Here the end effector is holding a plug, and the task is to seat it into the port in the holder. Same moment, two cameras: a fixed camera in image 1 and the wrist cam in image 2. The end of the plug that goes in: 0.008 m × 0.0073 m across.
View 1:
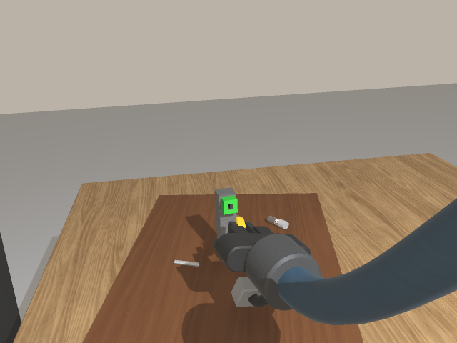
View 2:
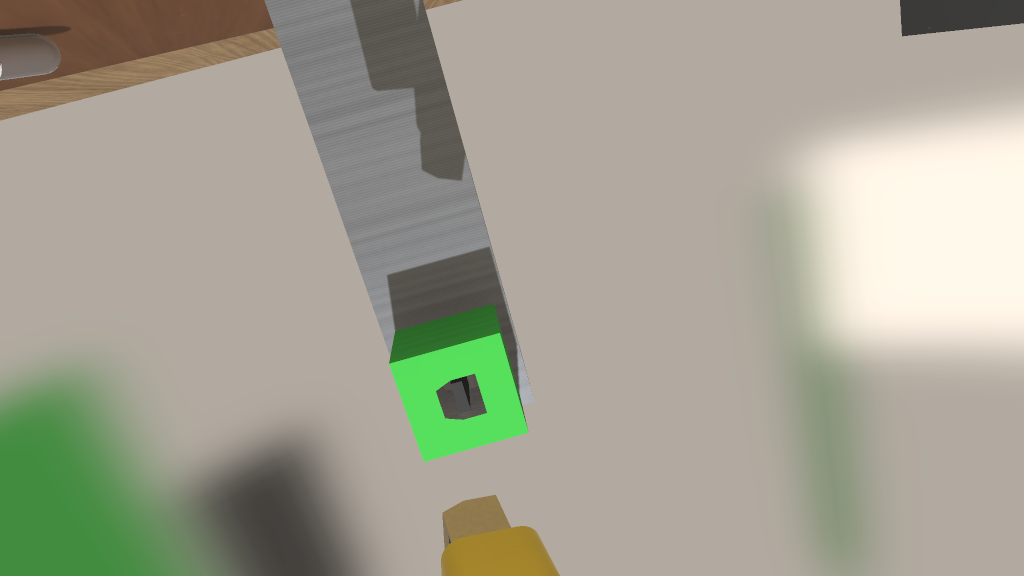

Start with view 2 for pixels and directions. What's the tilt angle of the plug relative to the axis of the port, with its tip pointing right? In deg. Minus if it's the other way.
-10
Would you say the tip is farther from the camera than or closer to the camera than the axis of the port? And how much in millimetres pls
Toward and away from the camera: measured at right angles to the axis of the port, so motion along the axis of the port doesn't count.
closer, 1.1 mm
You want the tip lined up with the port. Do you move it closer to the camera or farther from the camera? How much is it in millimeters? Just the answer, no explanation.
farther, 1.1 mm
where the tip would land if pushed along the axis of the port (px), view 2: [462, 393]
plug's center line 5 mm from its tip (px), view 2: [478, 547]
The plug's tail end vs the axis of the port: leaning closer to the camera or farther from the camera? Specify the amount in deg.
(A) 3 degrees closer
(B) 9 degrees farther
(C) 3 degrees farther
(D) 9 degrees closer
A
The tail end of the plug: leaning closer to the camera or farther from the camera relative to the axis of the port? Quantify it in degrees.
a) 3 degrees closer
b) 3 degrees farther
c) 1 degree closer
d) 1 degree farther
a
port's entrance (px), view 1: [230, 206]
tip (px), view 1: [237, 217]
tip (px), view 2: [470, 524]
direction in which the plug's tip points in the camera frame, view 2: [-0.27, -0.24, 0.93]
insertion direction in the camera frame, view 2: [-0.10, -0.31, 0.95]
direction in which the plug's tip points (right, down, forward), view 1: [-0.09, -0.35, 0.93]
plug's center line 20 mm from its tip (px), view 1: [239, 224]
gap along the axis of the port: 37.9 mm
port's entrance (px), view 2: [460, 399]
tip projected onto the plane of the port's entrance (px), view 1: [230, 207]
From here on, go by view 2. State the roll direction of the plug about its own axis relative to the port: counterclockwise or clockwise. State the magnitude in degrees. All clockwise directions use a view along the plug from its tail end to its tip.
clockwise, 13 degrees
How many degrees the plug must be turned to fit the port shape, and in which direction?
13° counterclockwise
